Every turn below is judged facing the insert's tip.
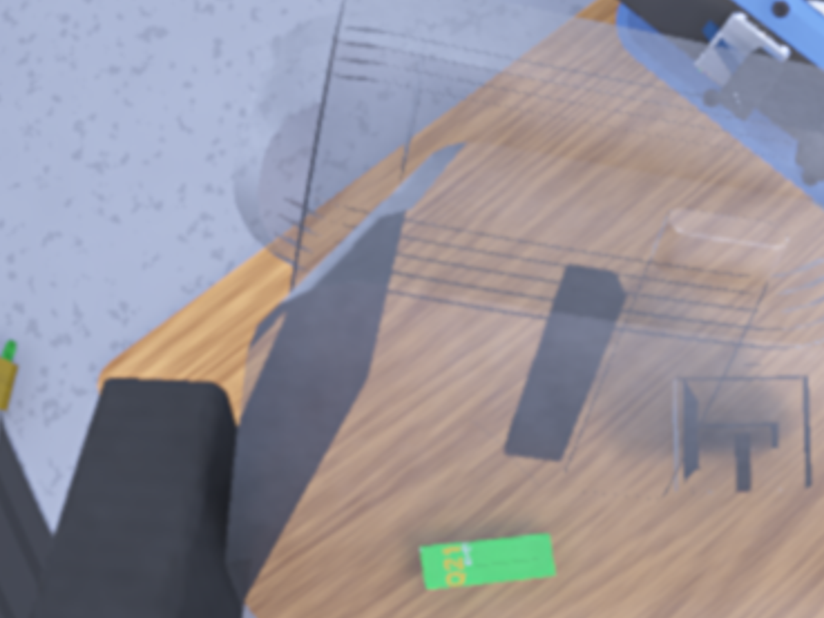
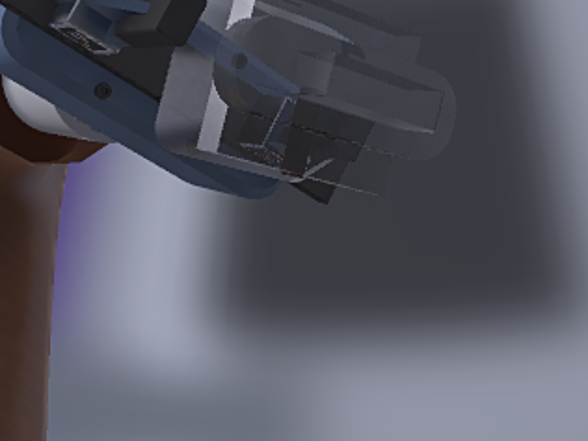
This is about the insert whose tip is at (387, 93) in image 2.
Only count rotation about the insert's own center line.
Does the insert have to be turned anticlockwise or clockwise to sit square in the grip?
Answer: clockwise
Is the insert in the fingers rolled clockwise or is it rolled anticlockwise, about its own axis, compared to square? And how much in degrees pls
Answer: anticlockwise, 15°
